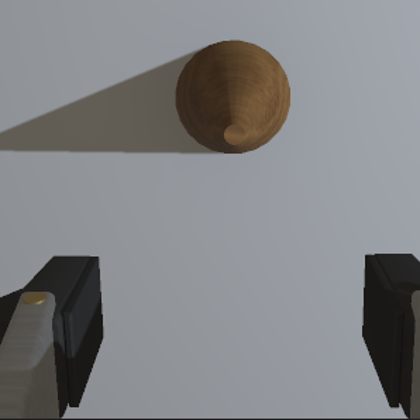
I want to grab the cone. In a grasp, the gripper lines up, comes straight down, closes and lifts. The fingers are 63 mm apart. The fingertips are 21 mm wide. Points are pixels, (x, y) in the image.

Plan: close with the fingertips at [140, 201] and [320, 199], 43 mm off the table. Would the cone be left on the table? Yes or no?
Yes
